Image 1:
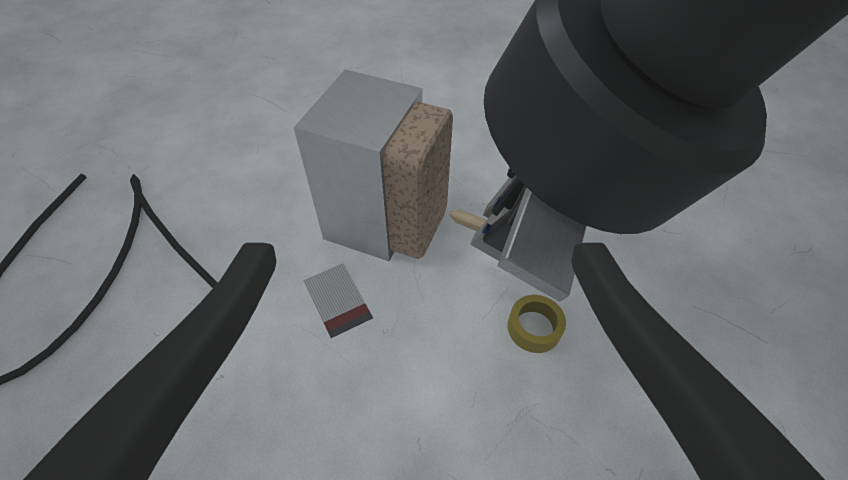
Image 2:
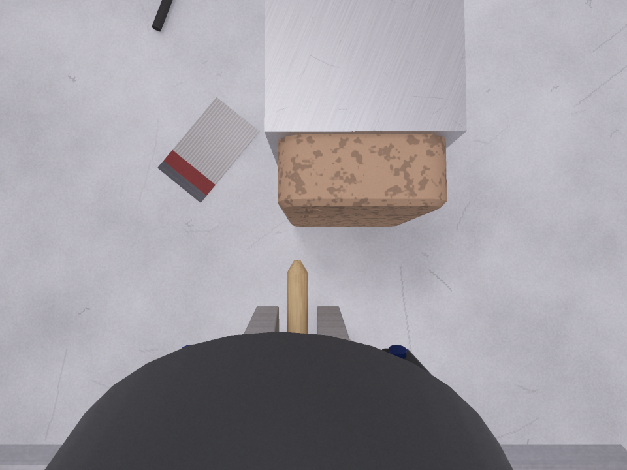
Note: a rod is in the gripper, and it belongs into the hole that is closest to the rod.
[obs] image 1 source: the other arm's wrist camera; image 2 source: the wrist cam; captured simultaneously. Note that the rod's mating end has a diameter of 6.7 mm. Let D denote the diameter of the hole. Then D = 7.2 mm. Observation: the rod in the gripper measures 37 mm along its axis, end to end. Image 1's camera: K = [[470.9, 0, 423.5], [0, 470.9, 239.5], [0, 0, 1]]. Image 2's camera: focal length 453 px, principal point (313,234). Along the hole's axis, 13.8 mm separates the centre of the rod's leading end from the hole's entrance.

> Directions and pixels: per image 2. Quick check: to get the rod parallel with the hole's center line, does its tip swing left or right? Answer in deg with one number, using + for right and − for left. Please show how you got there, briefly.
Tip at (297,260)
20 mm back along its center line: (297,322)
If it were straight, that would be at (297,324)
The difference has a component of 0.3 px right
At about 3.16 px/mm, that's 0.3 / 3.16 = 0.1 mm
Its tail end leans asin(0.1 / 20) = 0° that way
Answer: 0
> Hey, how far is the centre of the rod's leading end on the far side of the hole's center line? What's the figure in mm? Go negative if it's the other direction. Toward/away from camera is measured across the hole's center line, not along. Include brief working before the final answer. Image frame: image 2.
Image 2: tip at (297,260), hole at (311,216)
Image 1: tip at (450,212), hole at (426,196)
Let g be the gap along the axis, d the offset away from image 2's camera, and s the offset to the right in image 2
s ≈ -4.4 mm
In image 2 it looks 13.8 mm out along the axis: 1.0 g + 0.1 d = 13.8
In image 1 it looks 4.4 mm across the axis (down is positive): 0.67 d - 0.74 s = 4.4
Solving: g = 13.6 mm, d = 1.7 mm
Answer: 1.7
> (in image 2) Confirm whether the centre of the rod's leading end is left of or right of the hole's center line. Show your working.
Tip at (297,260), hole at (311,216)
Gap along the axis ≈ 13.8 mm
Pushed straight in, it lands at (297,216)
Its miss has a component of 14.0 px left
Scale that way ≈ 3.16 px/mm
Offset = 14.0 / 3.16 = 4.4 mm
Answer: Left
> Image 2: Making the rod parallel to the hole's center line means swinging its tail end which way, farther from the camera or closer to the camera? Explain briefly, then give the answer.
If it were straight, the rod would be seen about 90° from end-on
It's seen about 98° from end-on
Its tail end leans 98 - 90 = 8° farther from the camera, so its tip points closer to the camera
Answer: Closer
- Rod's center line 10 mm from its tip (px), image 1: (469,220)
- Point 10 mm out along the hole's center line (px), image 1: (446,202)
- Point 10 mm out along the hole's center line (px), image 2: (311,248)
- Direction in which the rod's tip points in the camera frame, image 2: [0.00, -1.00, -0.09]
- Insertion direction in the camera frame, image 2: [0.00, -1.00, 0.05]
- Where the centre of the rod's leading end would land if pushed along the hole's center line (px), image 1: (423,204)
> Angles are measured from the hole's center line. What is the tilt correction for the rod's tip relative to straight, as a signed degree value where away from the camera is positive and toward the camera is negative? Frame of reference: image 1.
+6°
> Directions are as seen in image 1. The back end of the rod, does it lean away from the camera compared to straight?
Yes
